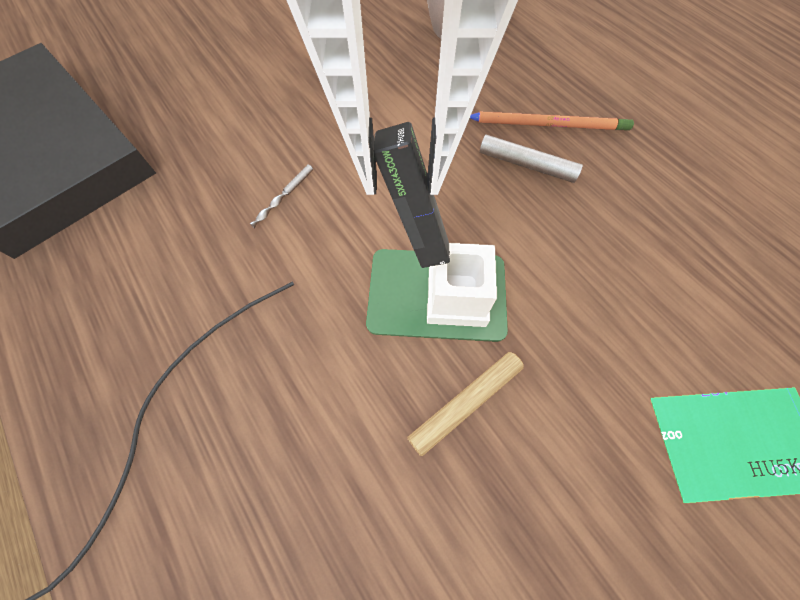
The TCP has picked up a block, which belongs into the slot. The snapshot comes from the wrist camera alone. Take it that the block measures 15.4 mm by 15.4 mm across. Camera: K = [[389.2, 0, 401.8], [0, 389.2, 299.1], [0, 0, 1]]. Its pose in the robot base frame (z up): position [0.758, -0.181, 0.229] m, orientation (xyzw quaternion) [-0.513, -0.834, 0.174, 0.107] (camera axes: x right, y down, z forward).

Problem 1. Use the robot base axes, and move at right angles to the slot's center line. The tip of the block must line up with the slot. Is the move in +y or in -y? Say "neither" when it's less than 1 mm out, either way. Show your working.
Move right ≈ 17.2 mm, along [-0.21, 0.98, 0.00]
Move away from the camera ≈ 2.7 mm, along [-0.98, -0.21, 0.00]
y: 17.2 × 0.98 + 2.7 × -0.21 = 16.3 mm
Answer: +y
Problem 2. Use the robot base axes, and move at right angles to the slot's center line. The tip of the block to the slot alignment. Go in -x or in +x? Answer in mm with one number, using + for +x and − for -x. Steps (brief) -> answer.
Move right ≈ 17.2 mm, along [-0.21, 0.98, 0.00]
Move away from the camera ≈ 2.7 mm, along [-0.98, -0.21, 0.00]
x: 17.2 × -0.21 + 2.7 × -0.98 = -6.3 mm
Answer: -6.3
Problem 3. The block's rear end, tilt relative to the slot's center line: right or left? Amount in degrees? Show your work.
Tip at x=435, y=255
50 mm back along its center line: x=406, y=176
If it were straight, that would be at x=445, y=192
The difference has a component of 42.9 px left
At about 2.43 px/mm, that's 42.9 / 2.43 = 17.7 mm
Its rear end leans asin(17.7 / 50) = 21° that way, so its tip points right
Answer: 21° left
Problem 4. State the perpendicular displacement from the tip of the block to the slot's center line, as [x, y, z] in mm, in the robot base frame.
[-6.3, 16.3, 0.0]
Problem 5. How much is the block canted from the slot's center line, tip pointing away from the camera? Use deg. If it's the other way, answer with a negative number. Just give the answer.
-9
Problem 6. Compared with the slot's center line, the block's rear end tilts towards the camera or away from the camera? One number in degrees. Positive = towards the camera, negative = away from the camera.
-9
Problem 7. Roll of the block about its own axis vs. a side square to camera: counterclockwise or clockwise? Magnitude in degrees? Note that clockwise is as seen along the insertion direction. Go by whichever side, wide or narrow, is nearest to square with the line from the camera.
14° clockwise
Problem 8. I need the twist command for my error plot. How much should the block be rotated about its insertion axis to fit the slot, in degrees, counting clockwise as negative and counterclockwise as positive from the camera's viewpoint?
-4°
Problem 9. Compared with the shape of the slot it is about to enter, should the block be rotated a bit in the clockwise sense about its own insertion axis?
Yes
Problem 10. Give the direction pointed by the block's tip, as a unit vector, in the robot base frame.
[0.06, 0.37, -0.93]
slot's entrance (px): x=465, y=269
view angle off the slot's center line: 29°
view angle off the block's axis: 45°
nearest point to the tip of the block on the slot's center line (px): x=469, y=258
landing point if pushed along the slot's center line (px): x=433, y=266
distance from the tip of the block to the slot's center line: 17.4 mm
